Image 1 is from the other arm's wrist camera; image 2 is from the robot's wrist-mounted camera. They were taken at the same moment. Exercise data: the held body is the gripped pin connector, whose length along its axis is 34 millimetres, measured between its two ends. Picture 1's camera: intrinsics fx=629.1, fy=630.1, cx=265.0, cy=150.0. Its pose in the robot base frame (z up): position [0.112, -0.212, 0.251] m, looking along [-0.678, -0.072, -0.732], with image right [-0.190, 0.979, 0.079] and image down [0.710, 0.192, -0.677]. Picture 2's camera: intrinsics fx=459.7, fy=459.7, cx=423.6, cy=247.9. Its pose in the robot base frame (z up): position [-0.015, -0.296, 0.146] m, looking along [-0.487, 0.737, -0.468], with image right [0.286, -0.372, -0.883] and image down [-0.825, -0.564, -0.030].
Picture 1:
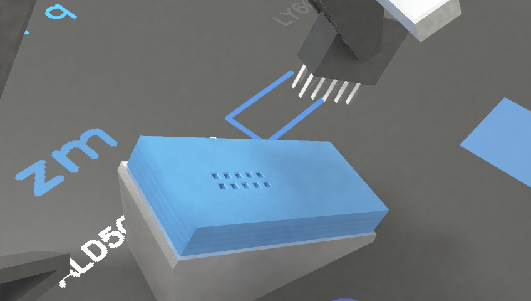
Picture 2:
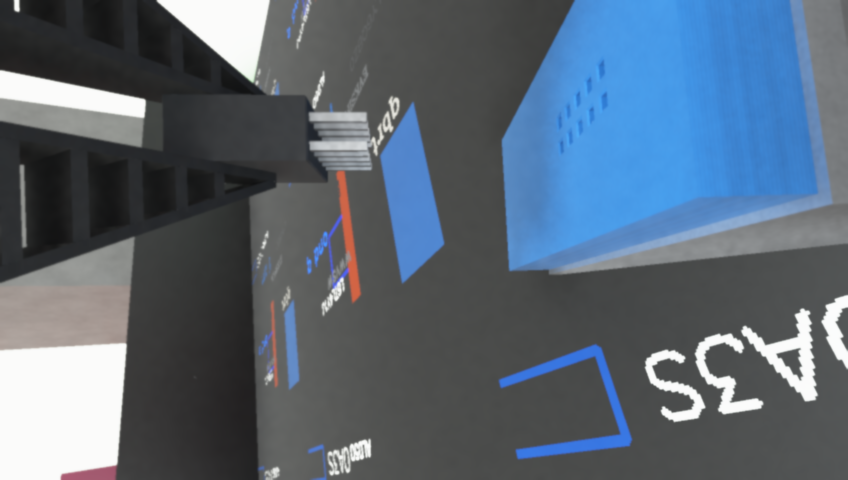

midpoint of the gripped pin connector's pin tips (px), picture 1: (321, 95)
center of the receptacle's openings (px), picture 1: (242, 180)
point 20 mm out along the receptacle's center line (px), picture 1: (268, 135)
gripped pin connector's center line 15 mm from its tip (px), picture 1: (343, 58)
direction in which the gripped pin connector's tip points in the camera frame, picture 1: [-0.42, 0.75, 0.51]
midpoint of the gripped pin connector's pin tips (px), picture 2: (369, 145)
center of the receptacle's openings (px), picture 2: (578, 112)
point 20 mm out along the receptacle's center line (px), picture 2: (464, 115)
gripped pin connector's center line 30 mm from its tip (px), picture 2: (215, 145)
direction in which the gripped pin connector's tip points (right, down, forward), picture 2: [1.00, -0.02, 0.07]
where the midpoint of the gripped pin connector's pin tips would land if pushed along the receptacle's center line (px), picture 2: (555, 140)
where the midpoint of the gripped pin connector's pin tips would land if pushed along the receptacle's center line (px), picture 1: (269, 179)
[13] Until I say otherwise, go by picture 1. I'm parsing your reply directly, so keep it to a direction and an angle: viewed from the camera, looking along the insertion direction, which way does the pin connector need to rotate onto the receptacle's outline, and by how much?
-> counterclockwise 7°
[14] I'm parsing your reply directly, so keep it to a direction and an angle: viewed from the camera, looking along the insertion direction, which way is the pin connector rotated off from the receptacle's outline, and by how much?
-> clockwise 7°
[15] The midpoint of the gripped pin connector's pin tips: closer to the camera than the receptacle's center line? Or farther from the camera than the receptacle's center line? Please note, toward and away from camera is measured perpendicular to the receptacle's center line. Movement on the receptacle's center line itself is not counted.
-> farther
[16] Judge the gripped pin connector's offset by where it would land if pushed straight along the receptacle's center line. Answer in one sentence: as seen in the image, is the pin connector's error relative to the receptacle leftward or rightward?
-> Its error is rightward.
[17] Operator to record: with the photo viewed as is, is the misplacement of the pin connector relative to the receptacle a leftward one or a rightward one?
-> Rightward
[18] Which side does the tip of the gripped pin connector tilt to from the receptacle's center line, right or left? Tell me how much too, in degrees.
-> right, 1°
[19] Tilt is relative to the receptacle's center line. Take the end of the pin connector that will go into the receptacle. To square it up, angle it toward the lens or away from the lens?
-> Toward the lens
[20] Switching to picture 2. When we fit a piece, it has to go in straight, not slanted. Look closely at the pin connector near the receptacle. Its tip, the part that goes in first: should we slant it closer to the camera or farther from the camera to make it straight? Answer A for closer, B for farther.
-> A
